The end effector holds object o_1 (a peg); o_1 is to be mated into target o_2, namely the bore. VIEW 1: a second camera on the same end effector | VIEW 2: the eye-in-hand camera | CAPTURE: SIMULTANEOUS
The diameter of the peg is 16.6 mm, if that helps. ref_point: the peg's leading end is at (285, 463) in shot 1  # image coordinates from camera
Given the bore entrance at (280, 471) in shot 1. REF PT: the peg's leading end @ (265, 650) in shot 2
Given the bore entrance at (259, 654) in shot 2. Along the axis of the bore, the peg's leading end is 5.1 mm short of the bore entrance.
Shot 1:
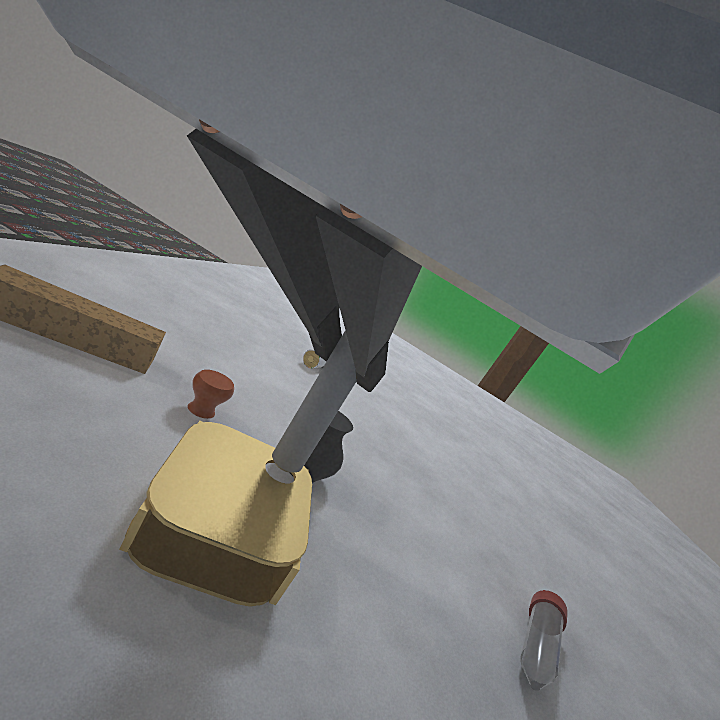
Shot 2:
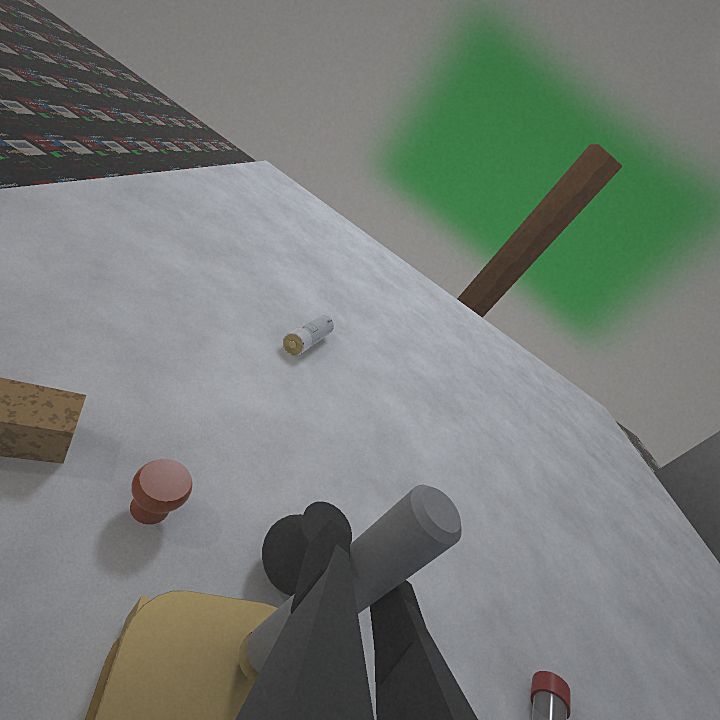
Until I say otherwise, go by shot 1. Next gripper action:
It's lined up and straight, so guide it straight in.
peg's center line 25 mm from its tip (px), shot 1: (309, 424)
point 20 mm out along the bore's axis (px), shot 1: (299, 440)
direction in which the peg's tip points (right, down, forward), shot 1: [-0.51, 0.82, 0.26]
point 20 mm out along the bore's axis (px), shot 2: (284, 634)
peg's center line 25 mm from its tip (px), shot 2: (298, 624)
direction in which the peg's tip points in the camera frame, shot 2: [-0.56, 0.69, 0.47]
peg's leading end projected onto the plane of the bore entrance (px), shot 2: (260, 654)
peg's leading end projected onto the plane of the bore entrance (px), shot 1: (280, 471)
